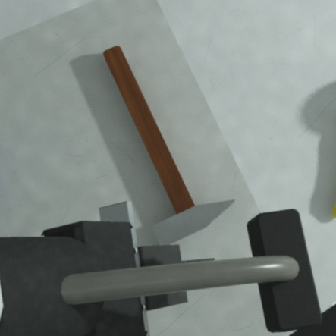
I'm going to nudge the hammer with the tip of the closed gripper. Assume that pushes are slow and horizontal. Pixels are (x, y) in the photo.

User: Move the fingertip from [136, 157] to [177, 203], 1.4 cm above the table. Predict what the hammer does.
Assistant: It slides, and turns clockwise by about 20° (seen from above).
